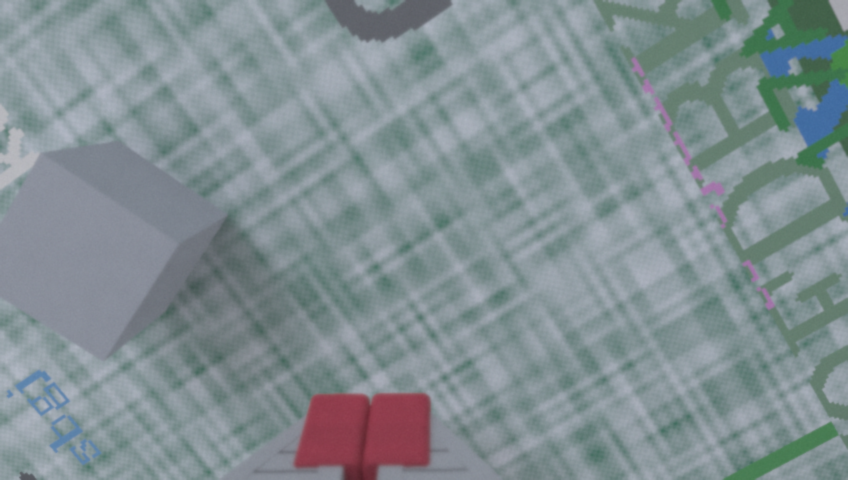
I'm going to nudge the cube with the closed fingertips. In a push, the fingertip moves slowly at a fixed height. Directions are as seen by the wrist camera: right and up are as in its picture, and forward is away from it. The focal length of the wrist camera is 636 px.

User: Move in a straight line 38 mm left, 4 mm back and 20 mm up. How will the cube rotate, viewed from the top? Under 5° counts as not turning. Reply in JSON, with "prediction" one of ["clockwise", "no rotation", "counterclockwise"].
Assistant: {"prediction": "clockwise"}
